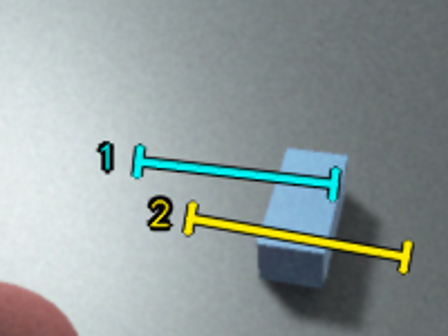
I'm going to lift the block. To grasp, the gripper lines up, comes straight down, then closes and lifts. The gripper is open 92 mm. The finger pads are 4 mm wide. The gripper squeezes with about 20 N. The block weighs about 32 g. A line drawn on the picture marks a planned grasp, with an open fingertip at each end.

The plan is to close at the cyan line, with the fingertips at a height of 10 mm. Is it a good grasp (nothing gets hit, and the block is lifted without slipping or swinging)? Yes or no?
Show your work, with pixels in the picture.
Open fingertips: (138, 161) and (334, 184)
Way in: a finger hits the block at (337, 162).
Answer: No
